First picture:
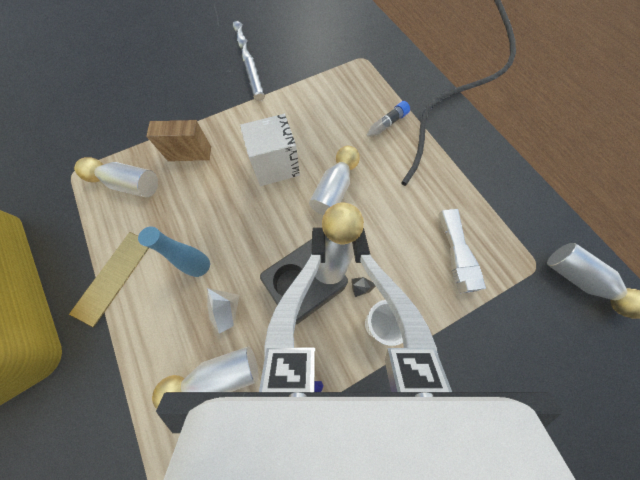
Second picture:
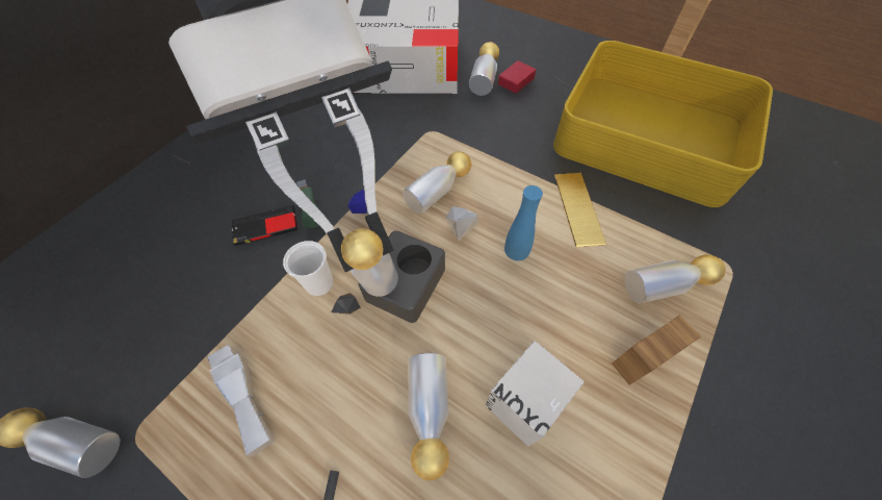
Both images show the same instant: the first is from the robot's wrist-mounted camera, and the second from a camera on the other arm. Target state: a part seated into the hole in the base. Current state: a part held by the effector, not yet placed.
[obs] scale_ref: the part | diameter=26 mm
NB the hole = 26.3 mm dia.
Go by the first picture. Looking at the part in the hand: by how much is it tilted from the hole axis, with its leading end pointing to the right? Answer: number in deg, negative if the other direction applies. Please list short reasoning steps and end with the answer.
Leading end at x=328, y=268
50 mm back along its center line: x=339, y=233
If it were straight, that would be at x=331, y=247
The difference has a component of 8.5 px to the right
At about 1.7 px/mm, that's 8.5 / 1.7 = 5.0 mm
Its tail end leans asin(5.0 / 50) = 6° that way, so its leading end points to the left
Final answer: -6

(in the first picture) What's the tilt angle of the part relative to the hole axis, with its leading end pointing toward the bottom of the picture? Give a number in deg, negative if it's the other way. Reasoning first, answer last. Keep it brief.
Leading end at x=328, y=268
50 mm back along its center line: x=339, y=233
If it were straight, that would be at x=331, y=247
The difference has a component of 14.6 px toward the top of the picture
At about 1.6 px/mm, that's 14.6 / 1.6 = 9.1 mm
Its tail end leans asin(9.1 / 50) = 10° that way, so its leading end points toward the bottom of the picture
Final answer: 10

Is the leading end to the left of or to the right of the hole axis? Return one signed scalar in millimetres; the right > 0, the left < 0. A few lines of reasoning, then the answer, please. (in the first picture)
Leading end at x=328, y=268, hole at x=289, y=280
Gap along the axis ≈ 8.7 mm
Pushed straight in, it lands at x=328, y=270
Its miss has a component of 38.5 px to the right
Scale that way ≈ 1.28 px/mm
Offset = 38.5 / 1.28 = 30.1 mm
Final answer: 30.1

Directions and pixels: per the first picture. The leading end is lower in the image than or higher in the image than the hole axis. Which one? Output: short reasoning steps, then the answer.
Leading end at x=328, y=268, hole at x=289, y=280
Gap along the axis ≈ 8.7 mm
Pushed straight in, it lands at x=328, y=270
Its miss has a component of 9.6 px toward the top of the picture
Scale that way ≈ 1.26 px/mm
Offset = 9.6 / 1.26 = 7.6 mm
Final answer: Higher

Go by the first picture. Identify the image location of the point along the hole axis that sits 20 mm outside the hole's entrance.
x=286, y=274

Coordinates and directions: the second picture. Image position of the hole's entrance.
x=414, y=259

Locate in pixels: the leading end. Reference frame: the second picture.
x=379, y=278

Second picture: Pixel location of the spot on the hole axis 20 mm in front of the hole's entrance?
x=412, y=244

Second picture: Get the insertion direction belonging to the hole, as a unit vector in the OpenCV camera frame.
[0.02, 0.53, 0.85]

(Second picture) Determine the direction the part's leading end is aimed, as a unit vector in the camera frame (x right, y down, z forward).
[0.02, 0.34, 0.94]

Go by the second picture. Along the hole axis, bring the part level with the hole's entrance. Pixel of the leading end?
x=381, y=284
